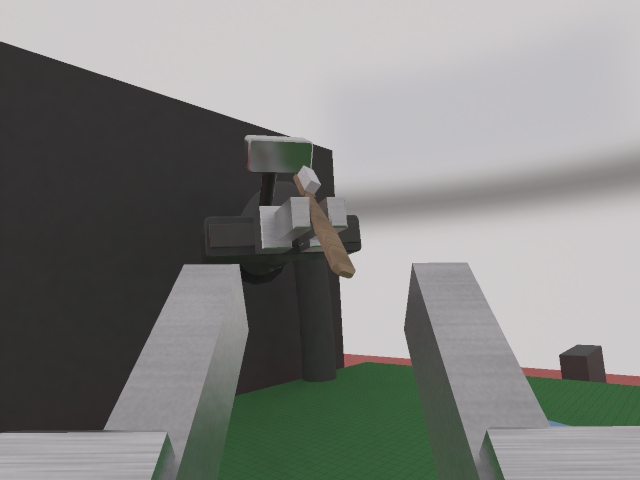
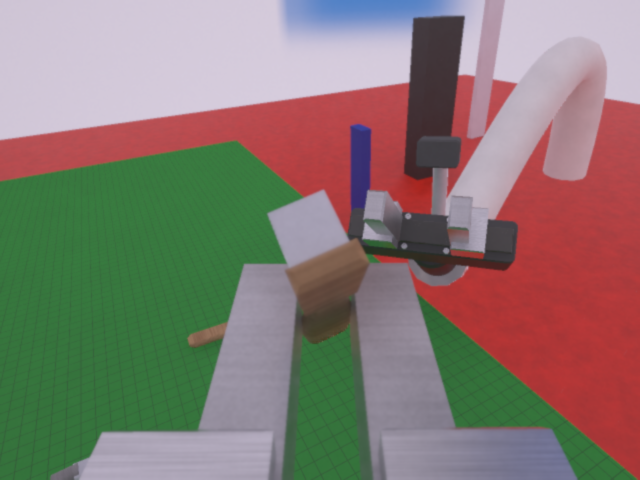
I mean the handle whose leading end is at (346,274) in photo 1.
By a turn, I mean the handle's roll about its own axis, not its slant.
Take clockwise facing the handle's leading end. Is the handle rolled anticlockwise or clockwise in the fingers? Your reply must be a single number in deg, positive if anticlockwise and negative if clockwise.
-24
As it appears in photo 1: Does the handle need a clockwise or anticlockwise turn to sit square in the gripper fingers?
Anticlockwise
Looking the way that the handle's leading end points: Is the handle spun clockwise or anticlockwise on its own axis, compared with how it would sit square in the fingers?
Anticlockwise
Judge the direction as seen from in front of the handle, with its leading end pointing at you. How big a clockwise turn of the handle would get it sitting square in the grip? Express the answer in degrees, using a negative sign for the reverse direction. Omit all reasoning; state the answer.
-24
